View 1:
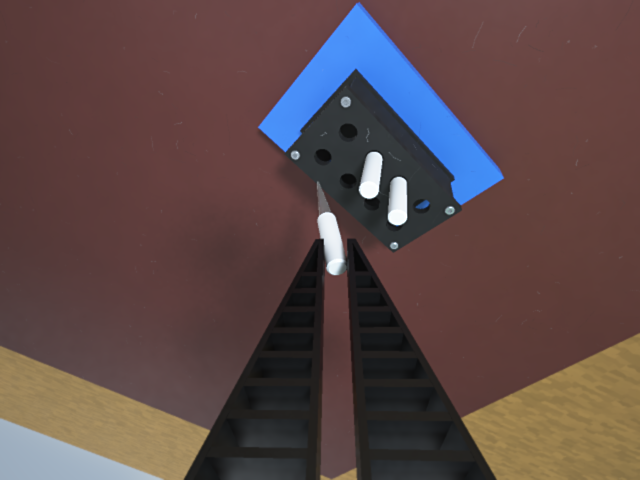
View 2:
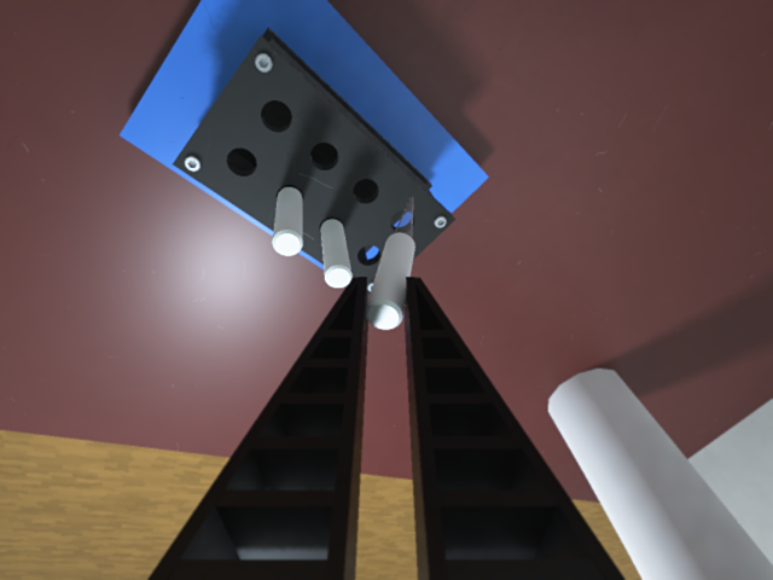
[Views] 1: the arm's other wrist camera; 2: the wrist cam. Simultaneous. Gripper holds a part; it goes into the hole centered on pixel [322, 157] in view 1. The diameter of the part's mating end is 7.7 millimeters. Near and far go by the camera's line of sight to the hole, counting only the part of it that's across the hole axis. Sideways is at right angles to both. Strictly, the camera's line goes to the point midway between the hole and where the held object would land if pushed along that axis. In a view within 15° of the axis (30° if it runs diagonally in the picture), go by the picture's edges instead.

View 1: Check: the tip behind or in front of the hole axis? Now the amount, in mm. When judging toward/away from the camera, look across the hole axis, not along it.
behind, 14 mm

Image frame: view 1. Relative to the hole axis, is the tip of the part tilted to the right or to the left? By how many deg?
left, 17°

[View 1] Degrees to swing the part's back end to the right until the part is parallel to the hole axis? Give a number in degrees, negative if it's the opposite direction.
-17

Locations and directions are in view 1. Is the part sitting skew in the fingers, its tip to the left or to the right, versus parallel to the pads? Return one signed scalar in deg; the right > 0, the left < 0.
-8
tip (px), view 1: (317, 182)
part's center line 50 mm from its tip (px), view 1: (328, 227)
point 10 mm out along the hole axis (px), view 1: (319, 164)
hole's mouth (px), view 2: (402, 222)
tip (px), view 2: (412, 197)
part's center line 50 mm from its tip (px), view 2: (397, 256)
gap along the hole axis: 7 mm
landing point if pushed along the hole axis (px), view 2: (408, 191)
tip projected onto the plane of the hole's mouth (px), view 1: (319, 177)
